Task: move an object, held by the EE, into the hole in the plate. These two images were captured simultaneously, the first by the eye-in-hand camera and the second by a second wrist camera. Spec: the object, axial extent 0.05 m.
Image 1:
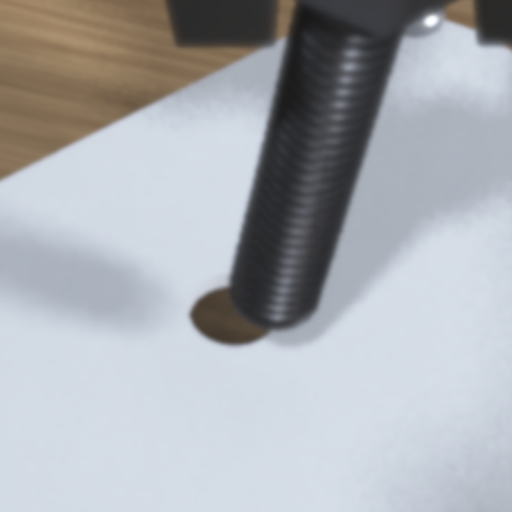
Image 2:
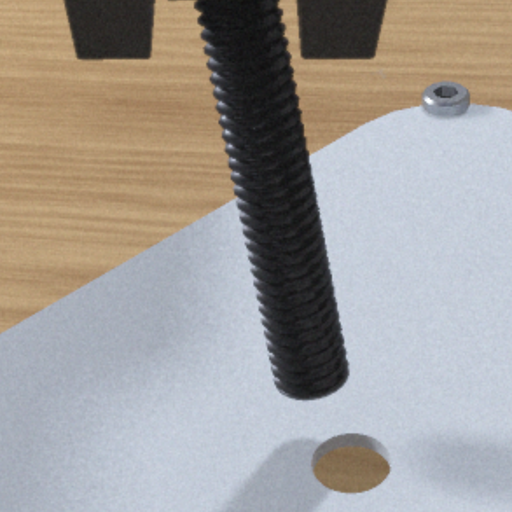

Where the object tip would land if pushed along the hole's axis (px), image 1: [269, 348]
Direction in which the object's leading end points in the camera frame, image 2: [0.18, 0.91, 0.37]
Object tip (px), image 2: [312, 378]
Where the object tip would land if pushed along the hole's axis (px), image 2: [317, 435]
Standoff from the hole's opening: 7.8 mm

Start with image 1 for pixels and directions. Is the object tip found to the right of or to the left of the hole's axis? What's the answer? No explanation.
Right
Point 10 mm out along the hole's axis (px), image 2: [346, 389]
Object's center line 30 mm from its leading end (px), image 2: [259, 114]

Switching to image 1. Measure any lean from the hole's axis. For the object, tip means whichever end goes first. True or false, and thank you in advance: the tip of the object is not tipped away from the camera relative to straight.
False

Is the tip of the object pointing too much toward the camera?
No
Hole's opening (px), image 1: [234, 308]
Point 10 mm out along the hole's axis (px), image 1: [238, 235]
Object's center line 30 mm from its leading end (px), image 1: [332, 79]
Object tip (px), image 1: [273, 292]
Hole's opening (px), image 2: [351, 462]

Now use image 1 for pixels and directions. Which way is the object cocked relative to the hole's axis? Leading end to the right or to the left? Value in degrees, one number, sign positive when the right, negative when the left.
-6

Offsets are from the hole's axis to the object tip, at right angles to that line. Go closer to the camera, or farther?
Farther.

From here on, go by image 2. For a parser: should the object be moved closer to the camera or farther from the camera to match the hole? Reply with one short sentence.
It should be moved closer to the camera.

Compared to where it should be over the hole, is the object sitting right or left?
left

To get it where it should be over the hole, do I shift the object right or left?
right

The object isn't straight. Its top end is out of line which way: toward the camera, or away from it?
away

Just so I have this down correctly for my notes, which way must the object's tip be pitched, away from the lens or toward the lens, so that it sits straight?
Away
